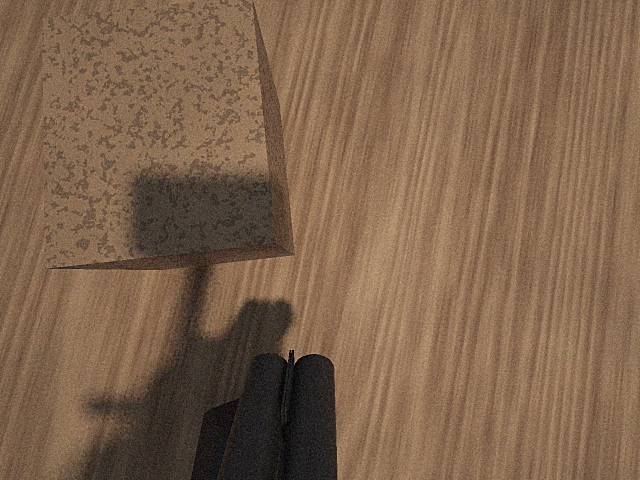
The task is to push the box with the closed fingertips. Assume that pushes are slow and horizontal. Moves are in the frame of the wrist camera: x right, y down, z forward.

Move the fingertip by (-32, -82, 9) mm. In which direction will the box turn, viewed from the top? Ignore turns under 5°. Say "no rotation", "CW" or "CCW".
CCW
